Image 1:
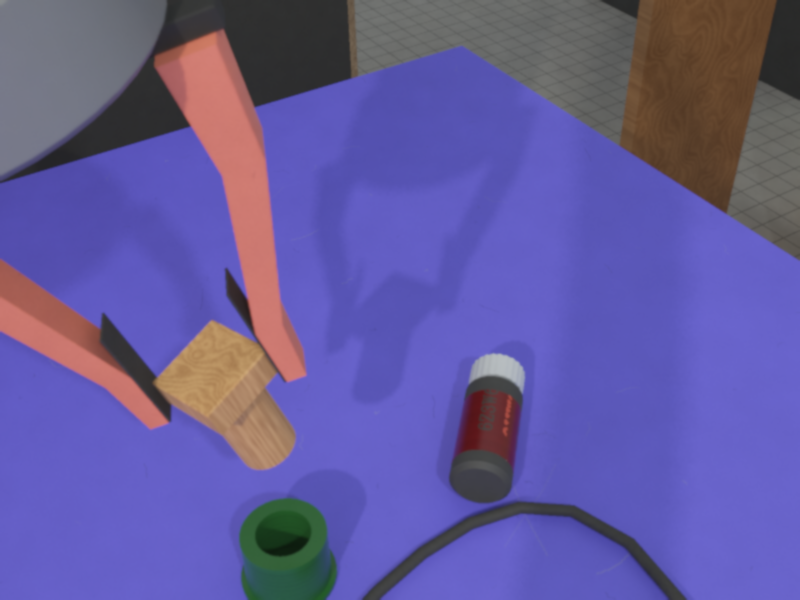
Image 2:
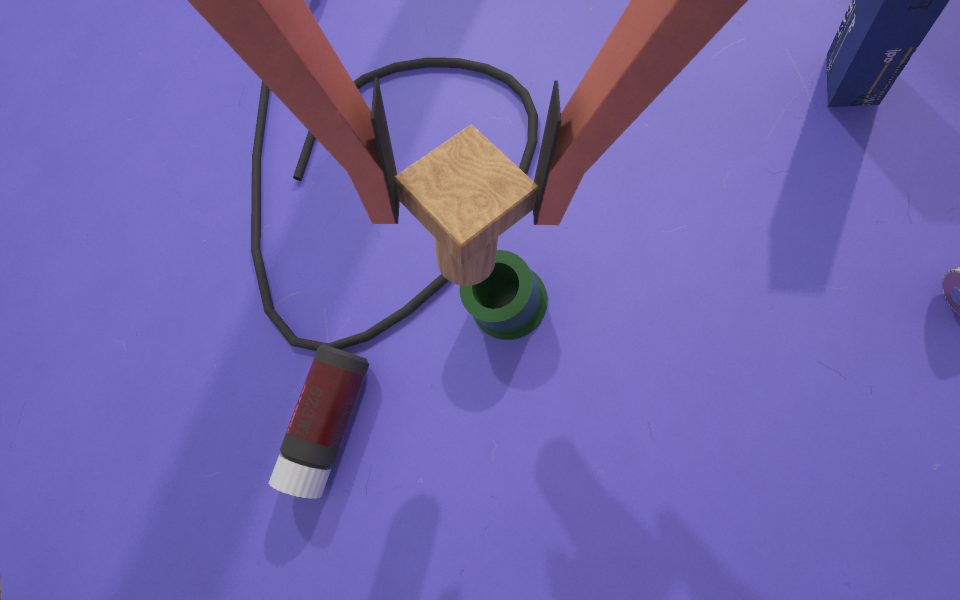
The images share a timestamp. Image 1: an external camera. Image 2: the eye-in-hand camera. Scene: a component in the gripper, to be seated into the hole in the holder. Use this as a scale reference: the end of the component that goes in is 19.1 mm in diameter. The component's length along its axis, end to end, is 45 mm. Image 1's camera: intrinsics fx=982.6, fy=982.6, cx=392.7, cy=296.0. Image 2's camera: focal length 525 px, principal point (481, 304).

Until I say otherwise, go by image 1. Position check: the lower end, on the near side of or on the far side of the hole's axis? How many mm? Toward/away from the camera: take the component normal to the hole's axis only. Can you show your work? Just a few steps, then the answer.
Image 1: lower end at (270, 447), hole at (283, 533)
Image 2: lower end at (466, 261), hole at (495, 285)
Let g be the gap along the axis, d the offset away from image 1's camera, and s the offset to the right in image 1
s ≈ 0.1 mm
In image 1 it looks 27.2 mm out along the axis: 0.61 g + 0.79 d = 27.2
In image 2 it looks 12.1 mm out along the axis: 0.4 g - 0.78 d + 0.48 s = 12.1
Solving: g = 38.8 mm, d = 4.5 mm
Answer: 4.5 mm to the far side
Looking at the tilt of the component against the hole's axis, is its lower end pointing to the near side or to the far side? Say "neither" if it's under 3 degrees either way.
Far side
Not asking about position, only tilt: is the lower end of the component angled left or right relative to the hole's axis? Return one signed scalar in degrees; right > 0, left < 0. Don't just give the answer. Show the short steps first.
Lower end at (270, 447)
30 mm back along its center line: (230, 394)
If it were straight, that would be at (260, 380)
The difference has a component of 31.4 px left
At about 3.36 px/mm, that's 31.4 / 3.36 = 9.3 mm
Its upper end leans asin(9.3 / 30) = 18° that way, so its lower end points right
Answer: 18
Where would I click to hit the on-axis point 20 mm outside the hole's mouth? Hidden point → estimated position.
(277, 495)
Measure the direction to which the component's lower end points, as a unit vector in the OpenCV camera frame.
[0.31, 0.64, 0.70]
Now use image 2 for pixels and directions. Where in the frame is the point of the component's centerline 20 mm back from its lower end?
(466, 231)
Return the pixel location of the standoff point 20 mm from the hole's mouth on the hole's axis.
(481, 268)
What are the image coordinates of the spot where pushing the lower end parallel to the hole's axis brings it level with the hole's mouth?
(495, 295)
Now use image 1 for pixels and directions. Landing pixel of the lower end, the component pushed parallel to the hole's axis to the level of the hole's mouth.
(282, 522)
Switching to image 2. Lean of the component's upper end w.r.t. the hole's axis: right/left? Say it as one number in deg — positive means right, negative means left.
18
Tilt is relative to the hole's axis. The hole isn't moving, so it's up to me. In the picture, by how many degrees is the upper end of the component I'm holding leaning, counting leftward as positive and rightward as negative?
-18°
